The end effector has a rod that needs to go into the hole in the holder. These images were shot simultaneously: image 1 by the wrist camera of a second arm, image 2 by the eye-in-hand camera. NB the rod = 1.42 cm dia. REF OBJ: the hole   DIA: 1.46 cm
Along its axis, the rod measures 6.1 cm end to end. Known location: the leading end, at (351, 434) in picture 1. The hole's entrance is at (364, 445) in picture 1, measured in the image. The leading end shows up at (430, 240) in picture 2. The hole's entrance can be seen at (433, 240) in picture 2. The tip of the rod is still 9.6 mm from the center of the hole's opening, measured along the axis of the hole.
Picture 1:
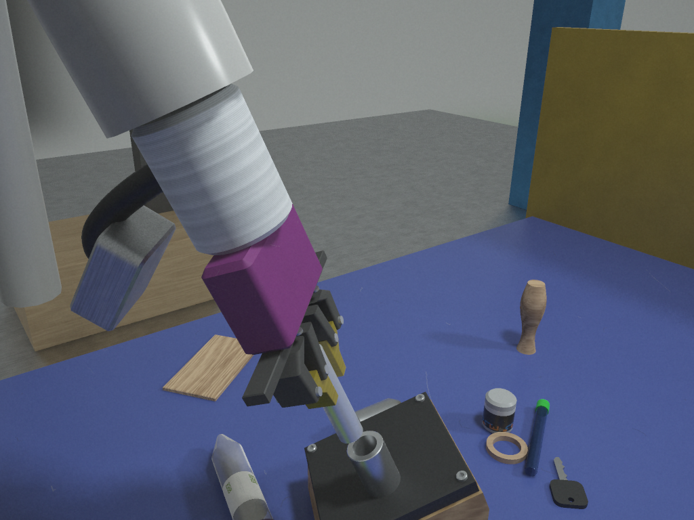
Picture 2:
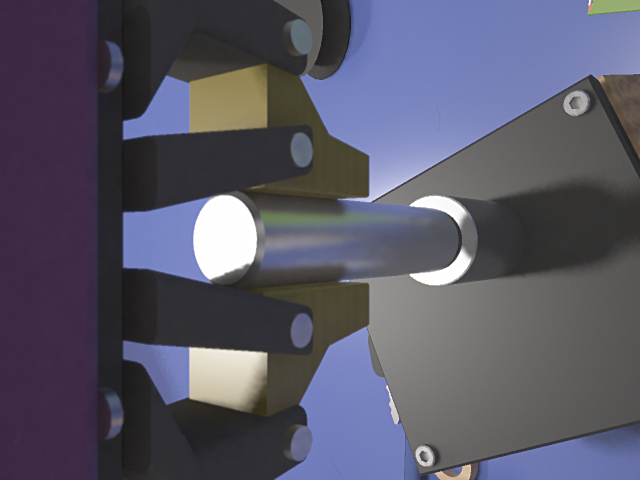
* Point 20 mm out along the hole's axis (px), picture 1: (351, 420)
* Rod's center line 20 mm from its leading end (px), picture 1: (338, 408)
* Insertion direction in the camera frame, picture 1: [0.36, 0.82, 0.45]
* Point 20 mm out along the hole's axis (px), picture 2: (388, 240)
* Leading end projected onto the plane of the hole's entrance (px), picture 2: (449, 240)
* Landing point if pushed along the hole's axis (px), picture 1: (357, 446)
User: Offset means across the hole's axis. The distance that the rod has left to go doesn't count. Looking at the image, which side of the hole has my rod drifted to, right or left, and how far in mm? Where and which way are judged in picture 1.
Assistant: Left, 3.7 mm
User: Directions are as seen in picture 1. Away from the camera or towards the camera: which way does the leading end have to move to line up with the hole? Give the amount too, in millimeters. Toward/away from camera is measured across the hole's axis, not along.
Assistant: Towards, 2.0 mm
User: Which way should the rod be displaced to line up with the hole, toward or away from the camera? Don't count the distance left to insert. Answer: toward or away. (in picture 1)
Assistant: toward
